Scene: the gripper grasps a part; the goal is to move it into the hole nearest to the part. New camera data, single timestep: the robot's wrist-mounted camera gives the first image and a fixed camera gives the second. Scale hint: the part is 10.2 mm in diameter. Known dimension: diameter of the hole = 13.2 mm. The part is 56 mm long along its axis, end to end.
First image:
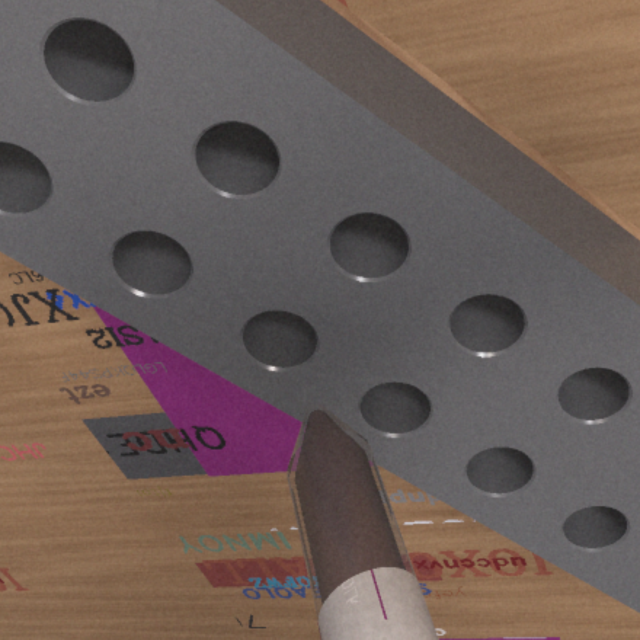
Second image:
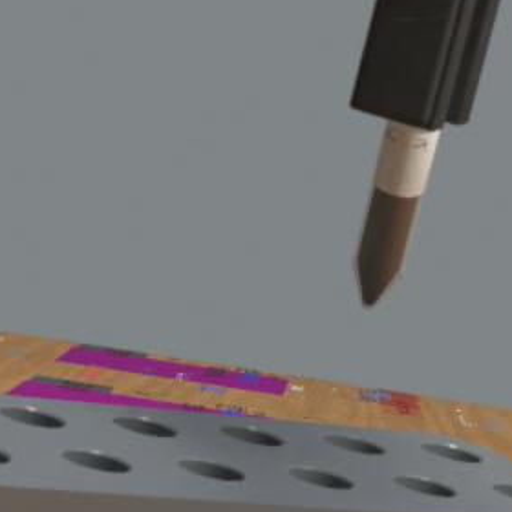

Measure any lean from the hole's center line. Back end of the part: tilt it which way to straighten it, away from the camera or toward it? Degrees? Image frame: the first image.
Away from the camera, 7°
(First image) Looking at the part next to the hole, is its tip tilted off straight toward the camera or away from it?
Its tip is tilted off away from the camera.
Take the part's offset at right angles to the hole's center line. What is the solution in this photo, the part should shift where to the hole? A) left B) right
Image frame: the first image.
B
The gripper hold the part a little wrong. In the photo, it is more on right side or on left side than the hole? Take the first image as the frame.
Left side
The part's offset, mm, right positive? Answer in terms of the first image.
-4.1 mm
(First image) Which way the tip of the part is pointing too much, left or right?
It points too much to the left.
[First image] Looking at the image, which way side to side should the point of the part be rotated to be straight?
Right
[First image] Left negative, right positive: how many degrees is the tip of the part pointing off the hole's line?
-18°
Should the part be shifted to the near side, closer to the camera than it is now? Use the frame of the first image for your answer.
Yes
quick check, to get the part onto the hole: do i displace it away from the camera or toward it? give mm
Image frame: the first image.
toward the camera, 1.0 mm
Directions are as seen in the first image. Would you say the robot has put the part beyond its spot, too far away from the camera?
Yes
